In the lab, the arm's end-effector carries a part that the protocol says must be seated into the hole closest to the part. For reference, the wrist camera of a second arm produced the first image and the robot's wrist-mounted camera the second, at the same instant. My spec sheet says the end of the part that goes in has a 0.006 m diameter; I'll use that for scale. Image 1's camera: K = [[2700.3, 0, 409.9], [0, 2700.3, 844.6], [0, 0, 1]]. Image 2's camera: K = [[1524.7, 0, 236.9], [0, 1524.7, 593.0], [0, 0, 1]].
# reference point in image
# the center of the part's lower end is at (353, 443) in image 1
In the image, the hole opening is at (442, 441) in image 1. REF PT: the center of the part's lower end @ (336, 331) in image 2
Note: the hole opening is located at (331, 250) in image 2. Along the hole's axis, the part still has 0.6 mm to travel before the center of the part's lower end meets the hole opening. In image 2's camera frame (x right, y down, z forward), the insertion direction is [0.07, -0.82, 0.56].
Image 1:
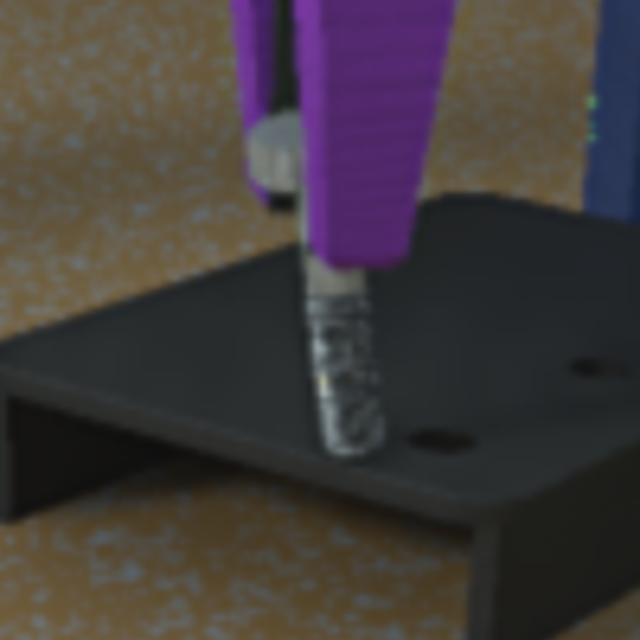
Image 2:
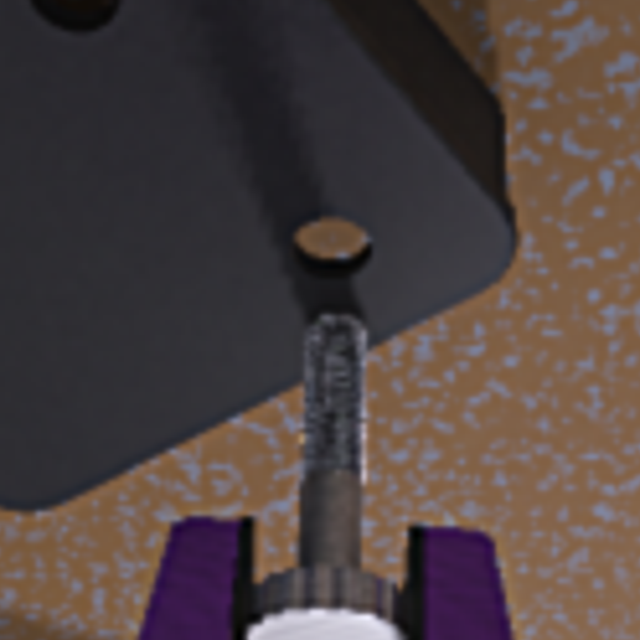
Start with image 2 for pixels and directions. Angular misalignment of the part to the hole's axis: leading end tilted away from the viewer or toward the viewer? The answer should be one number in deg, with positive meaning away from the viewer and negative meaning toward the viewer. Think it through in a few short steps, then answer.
Leading end at (336, 331)
30 mm back along its center line: (327, 613)
If it were straight, that would be at (325, 585)
The difference has a component of 31.3 px away from the viewer
At about 6.47 px/mm, that's 31.3 / 6.47 = 4.8 mm
Its tail end leans asin(4.8 / 30) = 9° that way, so its leading end points toward the viewer
So: -9
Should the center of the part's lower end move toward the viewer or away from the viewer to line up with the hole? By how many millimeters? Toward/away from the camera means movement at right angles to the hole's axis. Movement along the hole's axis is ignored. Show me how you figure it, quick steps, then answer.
Image 2: leading end at (336, 331), hole at (331, 250)
Image 1: leading end at (353, 443), hole at (442, 441)
Let g be the gap along the axis, d the offset away from image 2's camera, and s the offset to the right in image 2
s ≈ 0.9 mm
In image 2 it looks 7.7 mm out along the axis: 0.68 g + 0.73 d = 7.7
In image 1 it looks -0.8 mm out along the axis: 0.94 g - 0.11 d - 0.31 s = -0.8
Solving: g = 0.6 mm, d = 10.0 mm
So: Toward, 10.0 mm
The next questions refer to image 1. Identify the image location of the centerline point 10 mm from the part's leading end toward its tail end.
(343, 351)
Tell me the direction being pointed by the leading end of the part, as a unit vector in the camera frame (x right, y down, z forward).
[0.09, 0.85, 0.52]
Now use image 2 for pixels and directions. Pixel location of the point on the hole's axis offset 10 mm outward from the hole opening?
(327, 329)
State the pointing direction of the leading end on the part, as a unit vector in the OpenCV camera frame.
[0.06, -0.90, 0.42]
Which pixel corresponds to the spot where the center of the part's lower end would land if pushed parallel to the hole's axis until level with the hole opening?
(337, 327)
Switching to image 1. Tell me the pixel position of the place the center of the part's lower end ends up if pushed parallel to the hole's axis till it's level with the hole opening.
(353, 448)
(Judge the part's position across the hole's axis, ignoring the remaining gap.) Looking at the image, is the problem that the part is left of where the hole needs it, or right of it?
It's left of it.
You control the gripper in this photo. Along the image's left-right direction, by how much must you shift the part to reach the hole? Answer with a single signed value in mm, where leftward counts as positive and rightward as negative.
-9.1 mm
